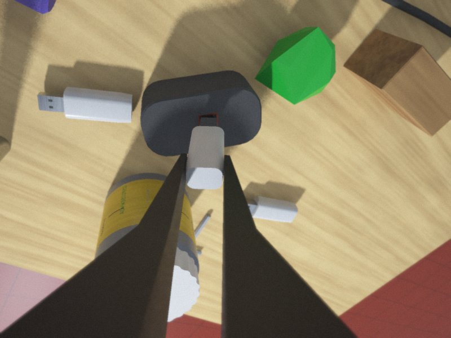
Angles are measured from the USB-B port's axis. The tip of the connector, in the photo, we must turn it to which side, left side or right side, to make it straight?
left
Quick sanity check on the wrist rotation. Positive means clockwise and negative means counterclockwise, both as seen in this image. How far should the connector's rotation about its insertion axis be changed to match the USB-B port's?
-7.0°
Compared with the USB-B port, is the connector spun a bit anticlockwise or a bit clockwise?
clockwise
